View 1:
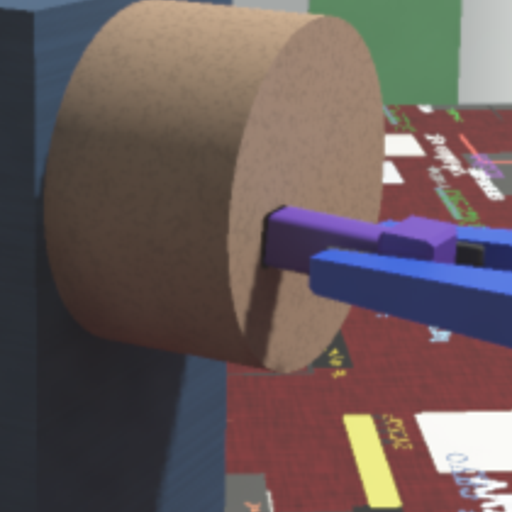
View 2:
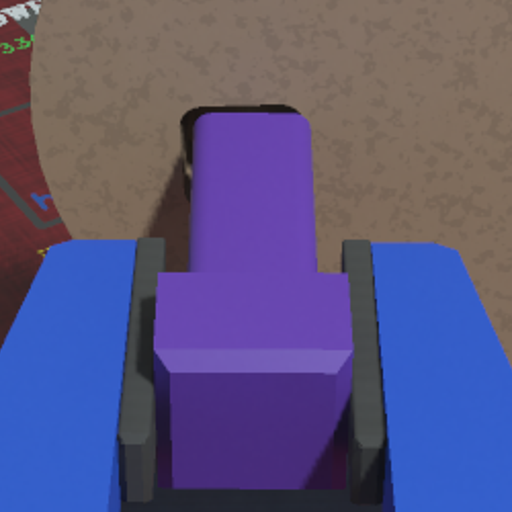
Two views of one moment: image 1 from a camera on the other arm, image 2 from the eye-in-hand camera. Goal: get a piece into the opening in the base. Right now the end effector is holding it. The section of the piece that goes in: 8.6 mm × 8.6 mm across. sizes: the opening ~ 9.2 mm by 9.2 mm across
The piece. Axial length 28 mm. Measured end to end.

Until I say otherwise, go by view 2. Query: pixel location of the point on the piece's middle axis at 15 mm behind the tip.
x=252, y=292

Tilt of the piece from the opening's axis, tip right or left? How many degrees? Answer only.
0°

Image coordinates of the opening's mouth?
x=243, y=157

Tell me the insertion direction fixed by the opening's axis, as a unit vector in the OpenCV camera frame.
[0.02, -0.55, 0.83]

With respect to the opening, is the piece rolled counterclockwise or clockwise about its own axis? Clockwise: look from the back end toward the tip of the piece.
Clockwise

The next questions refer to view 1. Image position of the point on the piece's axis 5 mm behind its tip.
x=306, y=242

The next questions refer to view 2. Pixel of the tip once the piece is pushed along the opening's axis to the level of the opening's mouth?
x=251, y=157

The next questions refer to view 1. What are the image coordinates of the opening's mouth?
x=274, y=236

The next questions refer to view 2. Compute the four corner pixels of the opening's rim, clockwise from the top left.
x=178, y=107, x=303, y=103, x=305, y=206, x=185, y=209

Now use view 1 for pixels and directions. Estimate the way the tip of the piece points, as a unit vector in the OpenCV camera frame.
[-0.92, -0.15, 0.37]

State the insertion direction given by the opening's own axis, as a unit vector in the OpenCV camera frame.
[-0.92, -0.10, 0.39]

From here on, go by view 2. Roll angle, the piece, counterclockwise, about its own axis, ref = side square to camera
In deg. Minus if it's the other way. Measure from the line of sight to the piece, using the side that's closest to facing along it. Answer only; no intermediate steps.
-1

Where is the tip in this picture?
x=251, y=160

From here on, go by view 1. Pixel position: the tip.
x=278, y=236

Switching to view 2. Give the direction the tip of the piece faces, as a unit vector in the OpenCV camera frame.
[0.01, -0.60, 0.80]

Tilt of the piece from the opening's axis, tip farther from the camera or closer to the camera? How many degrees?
3° closer

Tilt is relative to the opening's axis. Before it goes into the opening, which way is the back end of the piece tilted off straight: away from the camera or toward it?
The back end is tilted 3° away from the camera.

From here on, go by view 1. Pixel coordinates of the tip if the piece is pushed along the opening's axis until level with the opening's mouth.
x=276, y=235

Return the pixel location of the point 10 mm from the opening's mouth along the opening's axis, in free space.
x=331, y=245
